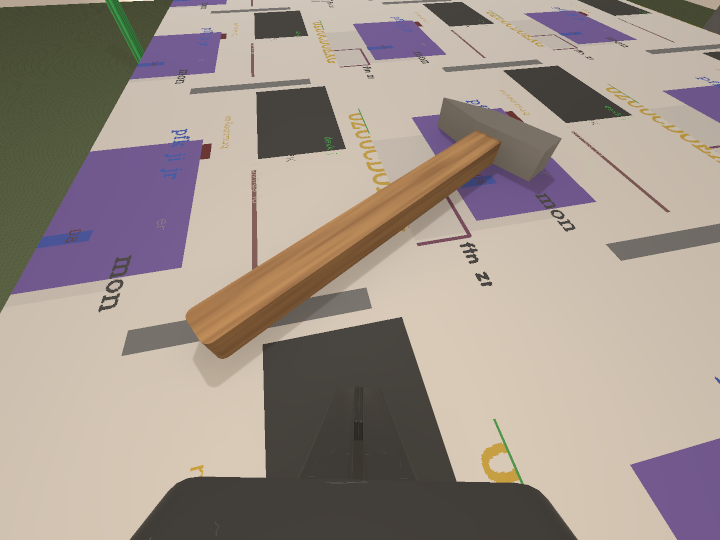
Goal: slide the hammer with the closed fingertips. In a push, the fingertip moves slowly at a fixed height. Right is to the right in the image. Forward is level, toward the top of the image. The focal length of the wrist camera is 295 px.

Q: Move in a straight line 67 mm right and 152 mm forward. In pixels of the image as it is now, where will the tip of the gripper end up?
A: (459, 154)

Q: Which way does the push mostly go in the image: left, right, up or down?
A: up

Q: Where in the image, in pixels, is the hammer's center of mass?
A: (485, 148)

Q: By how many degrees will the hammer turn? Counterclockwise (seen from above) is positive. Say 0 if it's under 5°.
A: -29

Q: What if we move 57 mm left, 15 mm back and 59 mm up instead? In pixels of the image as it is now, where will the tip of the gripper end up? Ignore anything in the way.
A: (29, 401)
